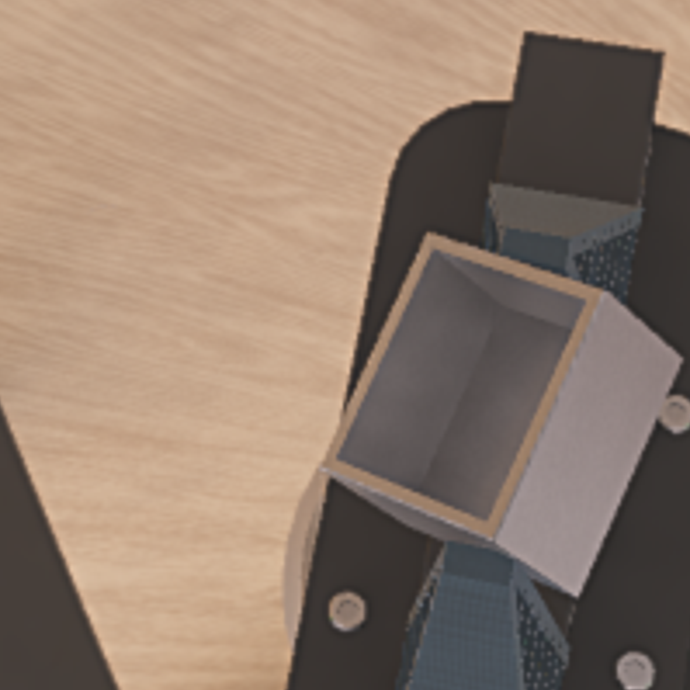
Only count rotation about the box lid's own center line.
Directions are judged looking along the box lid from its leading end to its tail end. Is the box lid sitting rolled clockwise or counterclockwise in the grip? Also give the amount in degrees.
Clockwise, 15.7°
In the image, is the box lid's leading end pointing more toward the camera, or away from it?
Toward
